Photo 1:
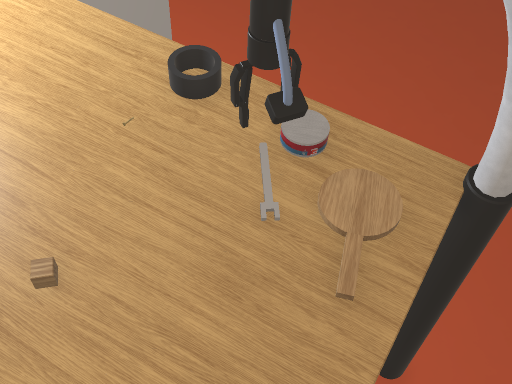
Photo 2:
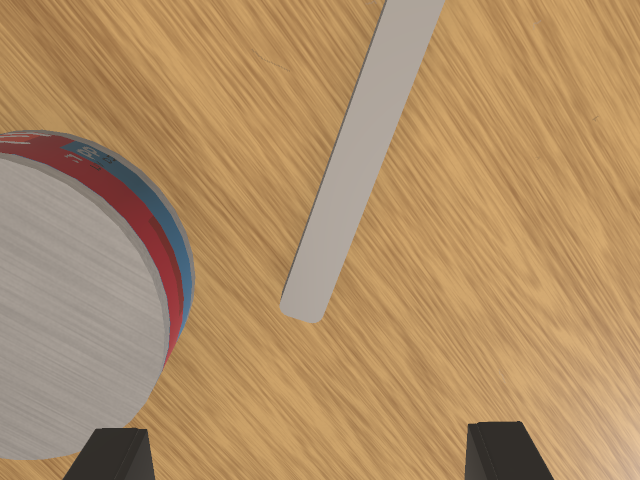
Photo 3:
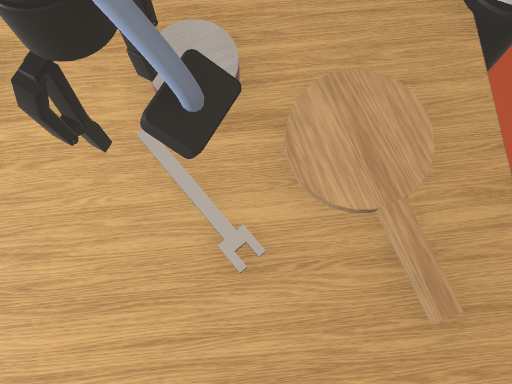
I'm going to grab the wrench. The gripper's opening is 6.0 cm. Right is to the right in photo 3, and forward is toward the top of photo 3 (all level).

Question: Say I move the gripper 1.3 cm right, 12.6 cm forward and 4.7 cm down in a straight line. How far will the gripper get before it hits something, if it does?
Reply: All the way
